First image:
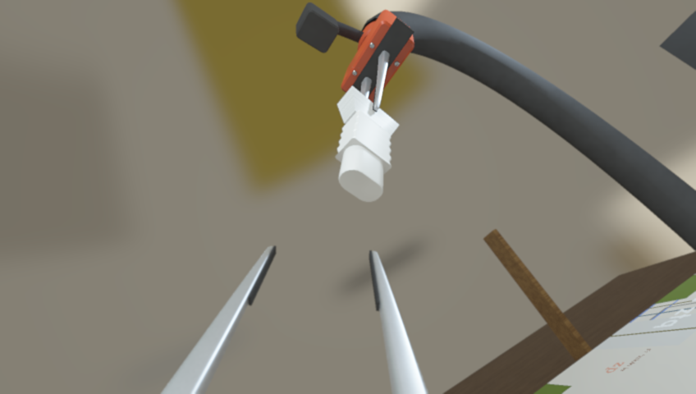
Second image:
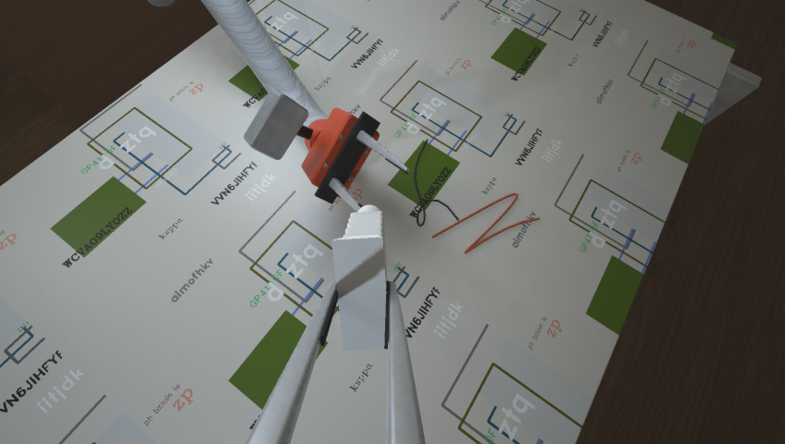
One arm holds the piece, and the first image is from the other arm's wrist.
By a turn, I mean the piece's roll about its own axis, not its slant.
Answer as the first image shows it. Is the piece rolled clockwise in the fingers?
yes
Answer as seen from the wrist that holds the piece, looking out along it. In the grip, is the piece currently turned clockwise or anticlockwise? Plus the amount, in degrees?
anticlockwise, 6°
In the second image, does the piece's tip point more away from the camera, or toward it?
away
